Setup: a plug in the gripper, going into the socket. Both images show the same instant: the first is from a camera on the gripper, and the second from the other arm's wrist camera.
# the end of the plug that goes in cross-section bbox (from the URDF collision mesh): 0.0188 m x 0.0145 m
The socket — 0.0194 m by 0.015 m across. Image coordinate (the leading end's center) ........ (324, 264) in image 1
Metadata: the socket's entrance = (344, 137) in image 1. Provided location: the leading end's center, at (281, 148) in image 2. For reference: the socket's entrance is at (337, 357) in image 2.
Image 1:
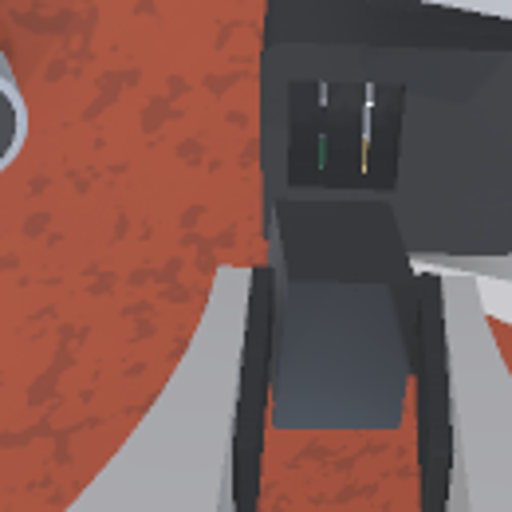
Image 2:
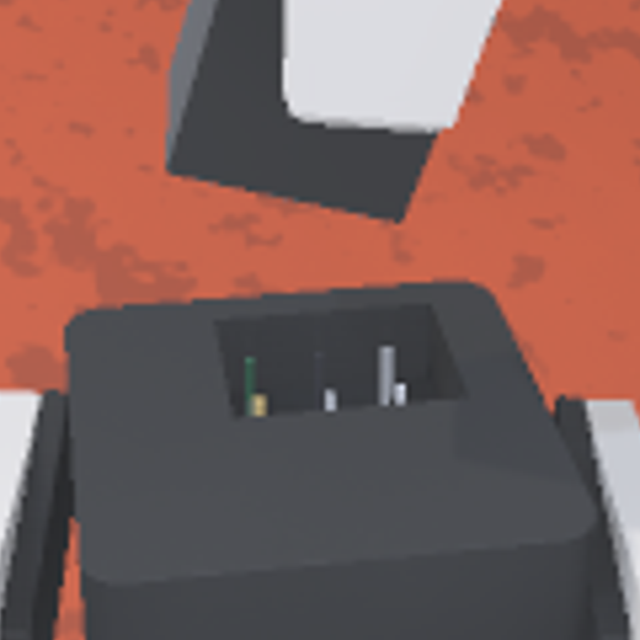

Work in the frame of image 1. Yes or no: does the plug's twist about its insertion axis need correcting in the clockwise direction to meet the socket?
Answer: No
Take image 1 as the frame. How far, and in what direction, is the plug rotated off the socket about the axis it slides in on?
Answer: 5 degrees clockwise
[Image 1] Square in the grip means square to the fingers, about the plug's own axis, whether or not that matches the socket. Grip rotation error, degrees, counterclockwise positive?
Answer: -4°
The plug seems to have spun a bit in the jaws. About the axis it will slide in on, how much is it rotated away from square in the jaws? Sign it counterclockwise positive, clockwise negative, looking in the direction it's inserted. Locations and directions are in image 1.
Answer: -4°
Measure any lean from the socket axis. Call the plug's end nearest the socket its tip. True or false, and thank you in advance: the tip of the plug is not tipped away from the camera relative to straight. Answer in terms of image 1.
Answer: False
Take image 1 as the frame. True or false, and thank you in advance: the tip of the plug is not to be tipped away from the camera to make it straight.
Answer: True
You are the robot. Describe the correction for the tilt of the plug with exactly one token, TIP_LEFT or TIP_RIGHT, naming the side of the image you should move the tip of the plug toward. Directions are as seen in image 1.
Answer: TIP_RIGHT
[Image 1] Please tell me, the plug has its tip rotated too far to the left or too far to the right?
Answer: Too far to the left.
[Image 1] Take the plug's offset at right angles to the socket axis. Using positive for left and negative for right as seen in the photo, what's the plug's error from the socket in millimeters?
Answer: +2 mm
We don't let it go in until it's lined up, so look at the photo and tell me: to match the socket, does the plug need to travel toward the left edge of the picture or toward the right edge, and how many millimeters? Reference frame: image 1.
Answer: Toward the right edge, 2 mm
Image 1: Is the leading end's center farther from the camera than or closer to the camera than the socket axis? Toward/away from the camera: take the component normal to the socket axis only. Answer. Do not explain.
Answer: Farther
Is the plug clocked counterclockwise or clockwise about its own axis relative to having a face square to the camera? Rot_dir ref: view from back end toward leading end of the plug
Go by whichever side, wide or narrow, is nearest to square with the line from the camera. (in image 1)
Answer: Clockwise
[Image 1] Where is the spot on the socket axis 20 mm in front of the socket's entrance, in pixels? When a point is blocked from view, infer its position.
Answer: (341, 247)
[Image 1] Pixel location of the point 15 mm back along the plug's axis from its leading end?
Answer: (340, 334)
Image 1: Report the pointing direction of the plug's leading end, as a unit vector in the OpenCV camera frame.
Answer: [-0.12, -0.47, 0.87]
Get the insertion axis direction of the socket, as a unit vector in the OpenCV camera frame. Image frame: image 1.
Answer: [0.04, -0.69, 0.72]
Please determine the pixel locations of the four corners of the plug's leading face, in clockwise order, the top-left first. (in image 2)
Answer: (167, 75), (385, 125), (400, 226), (164, 175)
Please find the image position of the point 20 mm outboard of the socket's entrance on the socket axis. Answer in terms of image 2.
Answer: (339, 144)
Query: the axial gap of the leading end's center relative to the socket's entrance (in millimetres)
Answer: 19 mm
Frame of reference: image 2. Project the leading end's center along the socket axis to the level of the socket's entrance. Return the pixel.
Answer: (282, 348)
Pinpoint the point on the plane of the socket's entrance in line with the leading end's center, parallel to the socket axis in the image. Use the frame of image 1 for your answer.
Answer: (328, 160)
